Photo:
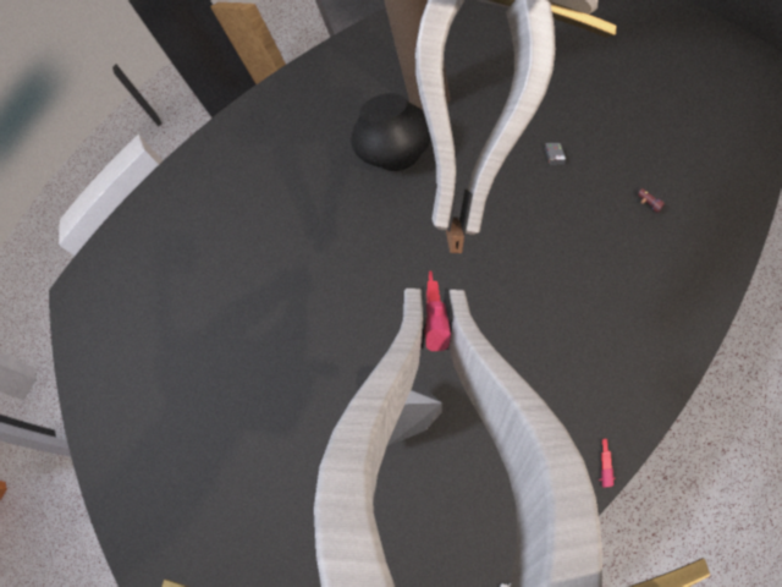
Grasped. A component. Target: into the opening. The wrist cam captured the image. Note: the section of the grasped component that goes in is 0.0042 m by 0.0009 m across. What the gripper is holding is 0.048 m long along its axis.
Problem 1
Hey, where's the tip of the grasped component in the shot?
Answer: (430, 274)
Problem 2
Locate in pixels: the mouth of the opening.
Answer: (457, 245)
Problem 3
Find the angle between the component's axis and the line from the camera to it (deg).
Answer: 31°
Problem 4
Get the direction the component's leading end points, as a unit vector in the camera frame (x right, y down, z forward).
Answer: [0.02, -0.55, 0.84]
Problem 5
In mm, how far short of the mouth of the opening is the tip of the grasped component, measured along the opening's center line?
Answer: 7.3 mm
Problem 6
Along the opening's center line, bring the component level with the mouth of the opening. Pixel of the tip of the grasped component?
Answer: (429, 266)
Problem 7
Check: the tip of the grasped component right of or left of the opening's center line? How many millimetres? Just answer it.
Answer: left, 14.9 mm
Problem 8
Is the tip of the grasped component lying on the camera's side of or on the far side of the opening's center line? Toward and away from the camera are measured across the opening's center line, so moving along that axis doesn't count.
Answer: far side
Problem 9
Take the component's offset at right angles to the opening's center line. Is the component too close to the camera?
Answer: No.
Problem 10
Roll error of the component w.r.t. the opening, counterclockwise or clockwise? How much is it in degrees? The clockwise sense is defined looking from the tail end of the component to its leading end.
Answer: Unclear from this view: somewhere between 31° clockwise and 6° counterclockwise. A closer look or another angle would help.
